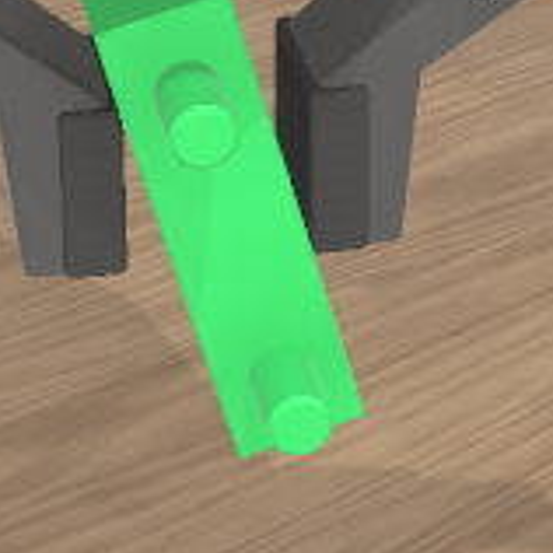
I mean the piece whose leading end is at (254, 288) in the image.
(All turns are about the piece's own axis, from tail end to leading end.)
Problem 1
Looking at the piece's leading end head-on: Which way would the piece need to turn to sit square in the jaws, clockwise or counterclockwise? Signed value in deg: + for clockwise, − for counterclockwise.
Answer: 15
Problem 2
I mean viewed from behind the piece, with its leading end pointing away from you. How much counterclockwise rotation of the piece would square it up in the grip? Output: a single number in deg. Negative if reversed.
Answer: 15
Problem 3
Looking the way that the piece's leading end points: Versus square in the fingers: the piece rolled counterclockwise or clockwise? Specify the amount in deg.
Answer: clockwise, 15 degrees
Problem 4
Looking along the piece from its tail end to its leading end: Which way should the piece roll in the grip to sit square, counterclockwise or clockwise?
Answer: counterclockwise
